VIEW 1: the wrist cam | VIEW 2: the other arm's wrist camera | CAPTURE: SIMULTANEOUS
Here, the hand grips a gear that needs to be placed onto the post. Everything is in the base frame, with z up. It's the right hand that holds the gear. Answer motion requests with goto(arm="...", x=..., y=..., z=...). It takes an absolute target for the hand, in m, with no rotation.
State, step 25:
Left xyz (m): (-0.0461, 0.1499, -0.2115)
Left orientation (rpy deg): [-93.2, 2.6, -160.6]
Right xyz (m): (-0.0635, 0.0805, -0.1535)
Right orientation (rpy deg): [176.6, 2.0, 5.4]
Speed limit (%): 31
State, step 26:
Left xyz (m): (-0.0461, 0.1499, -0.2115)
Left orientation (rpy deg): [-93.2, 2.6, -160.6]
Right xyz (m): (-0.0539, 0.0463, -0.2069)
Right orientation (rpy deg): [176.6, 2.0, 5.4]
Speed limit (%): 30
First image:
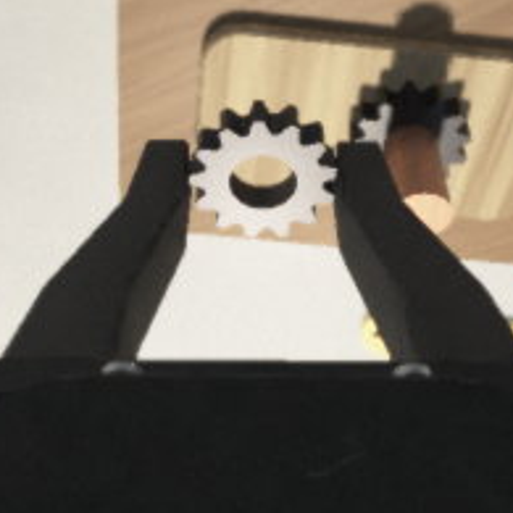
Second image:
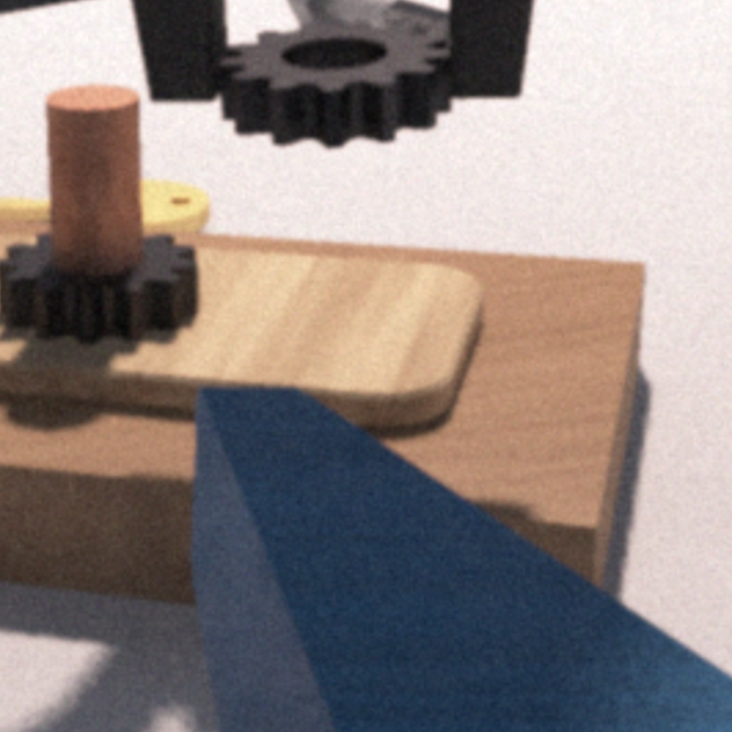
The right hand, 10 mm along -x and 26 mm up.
goto(arm="right", x=-0.0639, y=0.0463, z=-0.1809)

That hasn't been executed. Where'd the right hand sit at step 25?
(-0.0635, 0.0805, -0.1535)
